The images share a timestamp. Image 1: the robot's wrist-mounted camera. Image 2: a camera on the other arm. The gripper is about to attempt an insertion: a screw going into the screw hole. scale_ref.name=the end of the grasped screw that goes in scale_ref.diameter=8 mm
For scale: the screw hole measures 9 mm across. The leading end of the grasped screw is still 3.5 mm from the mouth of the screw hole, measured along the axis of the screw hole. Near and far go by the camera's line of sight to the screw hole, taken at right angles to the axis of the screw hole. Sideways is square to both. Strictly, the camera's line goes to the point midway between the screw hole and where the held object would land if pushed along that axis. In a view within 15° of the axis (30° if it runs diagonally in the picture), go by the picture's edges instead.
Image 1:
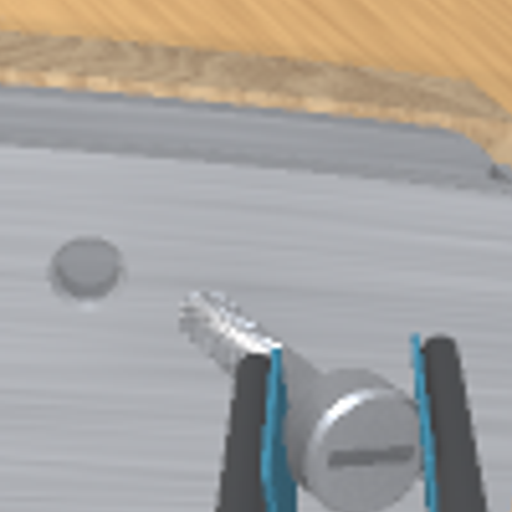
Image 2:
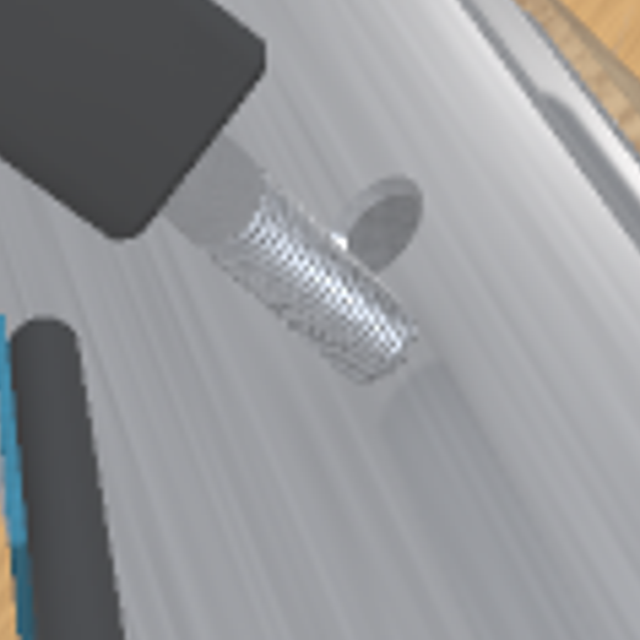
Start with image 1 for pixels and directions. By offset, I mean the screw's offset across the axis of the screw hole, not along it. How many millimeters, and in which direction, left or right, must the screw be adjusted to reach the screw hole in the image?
16.1 mm, left
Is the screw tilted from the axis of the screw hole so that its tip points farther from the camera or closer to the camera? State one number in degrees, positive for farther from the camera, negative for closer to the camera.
3.9
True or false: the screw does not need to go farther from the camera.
True
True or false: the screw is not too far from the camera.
False
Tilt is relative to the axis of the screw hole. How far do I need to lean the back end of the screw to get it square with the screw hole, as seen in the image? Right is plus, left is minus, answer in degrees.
-16.0°
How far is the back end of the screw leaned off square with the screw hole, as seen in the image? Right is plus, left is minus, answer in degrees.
16.0°
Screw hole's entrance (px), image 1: [88, 274]
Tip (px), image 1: [203, 315]
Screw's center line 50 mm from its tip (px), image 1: [360, 446]
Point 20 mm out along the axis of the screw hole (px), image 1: [86, 329]
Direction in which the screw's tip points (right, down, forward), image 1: [-0.45, -0.33, 0.83]
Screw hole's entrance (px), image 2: [372, 229]
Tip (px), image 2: [374, 341]
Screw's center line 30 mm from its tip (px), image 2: [199, 180]
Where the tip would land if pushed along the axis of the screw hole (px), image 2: [399, 361]
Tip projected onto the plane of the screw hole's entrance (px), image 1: [202, 305]
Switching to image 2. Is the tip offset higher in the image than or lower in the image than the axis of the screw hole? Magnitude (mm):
Lower, 7.4 mm
